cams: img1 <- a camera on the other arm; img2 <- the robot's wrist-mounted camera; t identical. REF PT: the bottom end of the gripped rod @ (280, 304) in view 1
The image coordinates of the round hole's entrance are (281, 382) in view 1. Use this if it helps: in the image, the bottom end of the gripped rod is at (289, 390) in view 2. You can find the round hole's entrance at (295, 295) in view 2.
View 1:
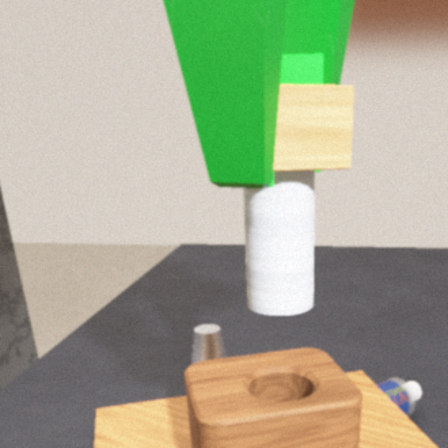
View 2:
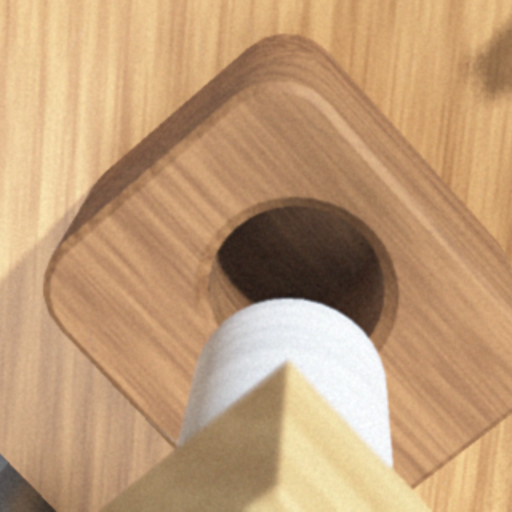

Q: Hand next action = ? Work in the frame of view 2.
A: It's lined up and straight, so slide it straight in.
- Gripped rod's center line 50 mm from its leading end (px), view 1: (278, 152)
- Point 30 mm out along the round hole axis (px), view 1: (280, 307)
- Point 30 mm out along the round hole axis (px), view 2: (288, 385)
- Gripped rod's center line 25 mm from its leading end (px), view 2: (281, 495)
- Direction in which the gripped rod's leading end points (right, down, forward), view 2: [0.06, -0.21, 0.98]
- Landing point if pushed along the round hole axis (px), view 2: (296, 295)
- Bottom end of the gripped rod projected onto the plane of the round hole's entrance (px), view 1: (281, 382)
